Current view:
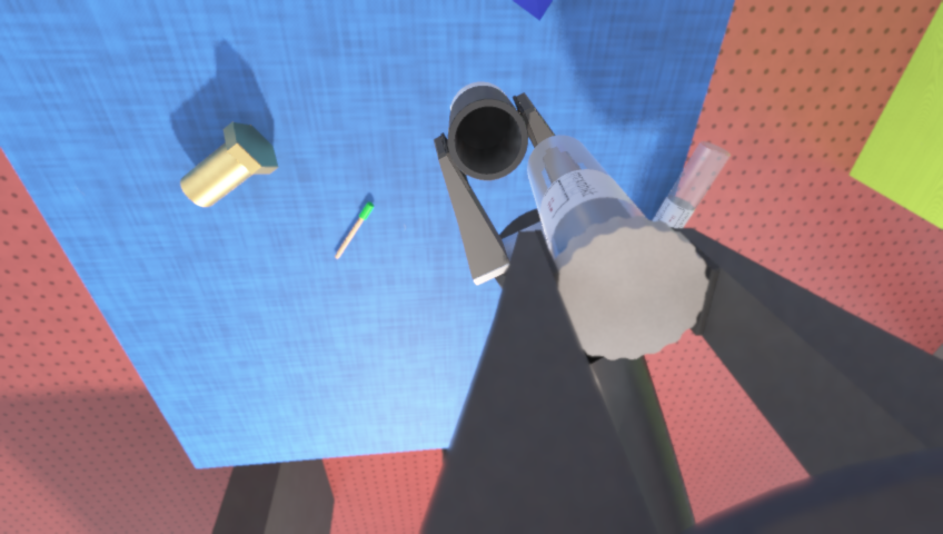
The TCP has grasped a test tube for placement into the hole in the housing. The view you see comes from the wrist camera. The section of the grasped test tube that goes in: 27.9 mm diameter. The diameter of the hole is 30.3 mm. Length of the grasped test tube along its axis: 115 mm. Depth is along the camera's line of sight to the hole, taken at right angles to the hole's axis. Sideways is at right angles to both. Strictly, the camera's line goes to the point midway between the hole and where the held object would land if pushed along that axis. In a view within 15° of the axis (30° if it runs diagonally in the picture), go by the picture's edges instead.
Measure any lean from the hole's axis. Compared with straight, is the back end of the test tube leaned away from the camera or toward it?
Toward the camera
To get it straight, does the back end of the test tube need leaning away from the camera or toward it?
Away from the camera
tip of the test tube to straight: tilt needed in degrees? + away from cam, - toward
-2°
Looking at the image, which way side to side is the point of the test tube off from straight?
Right
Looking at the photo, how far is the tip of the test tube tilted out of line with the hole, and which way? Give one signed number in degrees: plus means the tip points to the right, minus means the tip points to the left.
3°
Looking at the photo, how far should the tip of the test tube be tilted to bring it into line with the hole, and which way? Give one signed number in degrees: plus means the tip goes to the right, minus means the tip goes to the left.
-3°
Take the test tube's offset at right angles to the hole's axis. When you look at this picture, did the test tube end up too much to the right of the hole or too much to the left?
right
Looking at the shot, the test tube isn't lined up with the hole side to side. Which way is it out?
Right
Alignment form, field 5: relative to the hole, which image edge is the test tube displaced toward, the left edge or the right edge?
Right edge
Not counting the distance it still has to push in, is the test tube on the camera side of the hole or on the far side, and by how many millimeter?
On the far side, 23.8 mm.
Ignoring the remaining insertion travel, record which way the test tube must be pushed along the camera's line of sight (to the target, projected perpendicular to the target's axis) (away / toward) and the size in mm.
Toward, 23.8 mm
